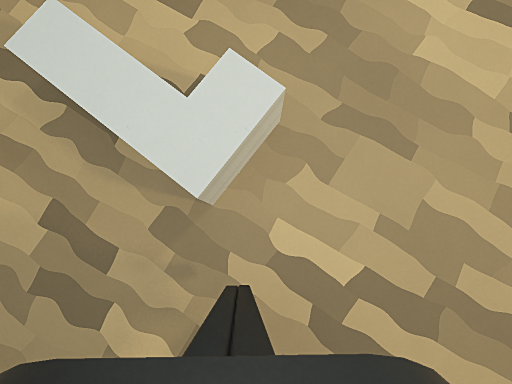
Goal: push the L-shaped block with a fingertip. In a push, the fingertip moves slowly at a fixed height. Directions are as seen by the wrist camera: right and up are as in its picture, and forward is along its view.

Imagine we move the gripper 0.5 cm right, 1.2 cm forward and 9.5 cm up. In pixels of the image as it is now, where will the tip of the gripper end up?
[251, 72]

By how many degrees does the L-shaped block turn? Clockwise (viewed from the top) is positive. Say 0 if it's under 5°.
-26

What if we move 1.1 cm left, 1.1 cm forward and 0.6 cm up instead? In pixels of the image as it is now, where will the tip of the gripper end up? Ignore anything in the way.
[214, 267]

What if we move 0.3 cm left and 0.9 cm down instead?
[231, 310]
